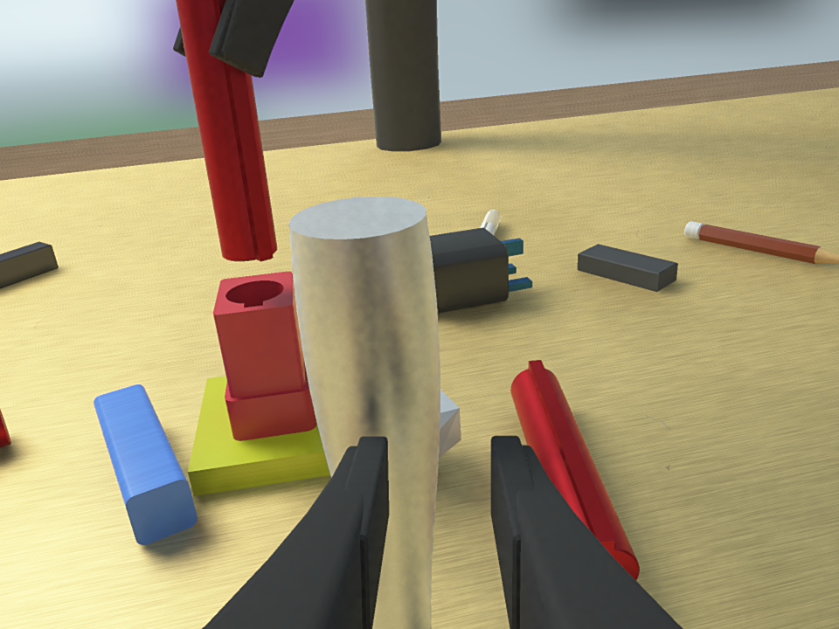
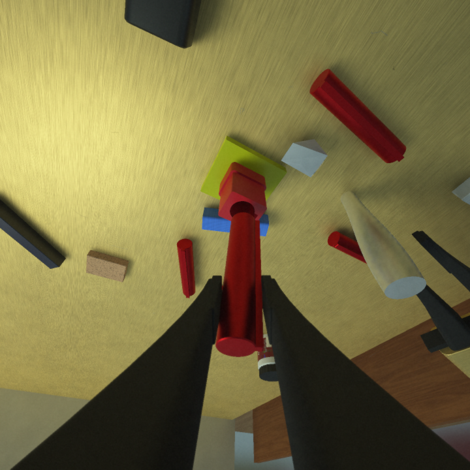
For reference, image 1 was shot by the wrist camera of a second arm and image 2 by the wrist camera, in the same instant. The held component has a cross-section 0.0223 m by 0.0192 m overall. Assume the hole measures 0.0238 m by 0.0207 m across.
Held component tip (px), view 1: [250, 253]
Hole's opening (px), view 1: [254, 291]
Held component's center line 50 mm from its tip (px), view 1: [225, 106]
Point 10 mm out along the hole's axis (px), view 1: [250, 265]
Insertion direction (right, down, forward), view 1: [0.06, 0.90, 0.43]
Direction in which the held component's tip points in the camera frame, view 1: [0.07, 0.92, 0.38]
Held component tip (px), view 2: [243, 222]
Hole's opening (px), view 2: [242, 211]
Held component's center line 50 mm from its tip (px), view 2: [240, 269]
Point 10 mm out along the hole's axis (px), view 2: [242, 218]
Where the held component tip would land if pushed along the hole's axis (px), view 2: [243, 211]
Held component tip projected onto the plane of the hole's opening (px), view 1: [257, 291]
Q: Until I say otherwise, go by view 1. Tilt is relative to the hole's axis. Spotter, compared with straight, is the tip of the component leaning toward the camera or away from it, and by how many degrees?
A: Toward the camera, 2.7°
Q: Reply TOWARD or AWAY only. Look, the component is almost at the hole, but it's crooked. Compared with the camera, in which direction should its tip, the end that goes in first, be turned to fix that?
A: AWAY
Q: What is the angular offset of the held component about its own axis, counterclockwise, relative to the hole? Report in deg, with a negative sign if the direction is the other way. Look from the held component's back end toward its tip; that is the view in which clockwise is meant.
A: 29.2
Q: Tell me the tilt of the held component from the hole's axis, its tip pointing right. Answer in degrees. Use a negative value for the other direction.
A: -0.6
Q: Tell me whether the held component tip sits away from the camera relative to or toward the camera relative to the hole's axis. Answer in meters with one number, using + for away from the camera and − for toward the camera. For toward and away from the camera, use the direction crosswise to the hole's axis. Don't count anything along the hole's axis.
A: -0.0005
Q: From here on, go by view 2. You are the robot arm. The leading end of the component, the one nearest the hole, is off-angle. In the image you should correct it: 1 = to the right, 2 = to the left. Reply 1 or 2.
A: 2
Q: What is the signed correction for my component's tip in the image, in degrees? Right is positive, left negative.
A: -2.3°
